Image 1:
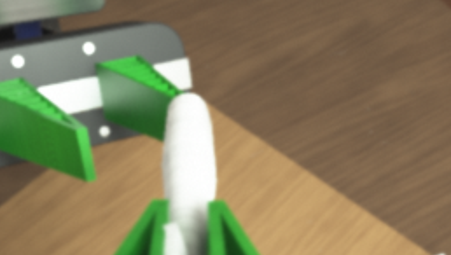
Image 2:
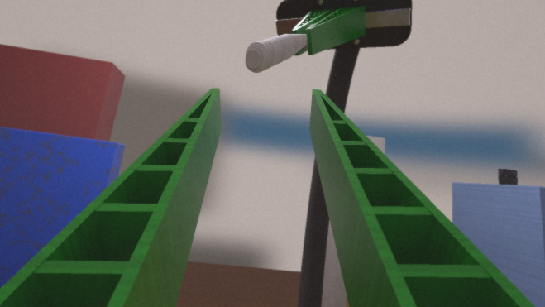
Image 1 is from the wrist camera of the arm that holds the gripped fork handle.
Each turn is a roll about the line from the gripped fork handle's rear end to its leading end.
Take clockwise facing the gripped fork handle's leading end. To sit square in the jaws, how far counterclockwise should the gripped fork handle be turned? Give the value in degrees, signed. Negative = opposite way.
+18
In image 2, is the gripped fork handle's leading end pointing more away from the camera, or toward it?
toward
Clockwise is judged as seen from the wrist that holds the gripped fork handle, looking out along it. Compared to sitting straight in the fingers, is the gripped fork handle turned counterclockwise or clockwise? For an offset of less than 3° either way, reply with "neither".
counterclockwise
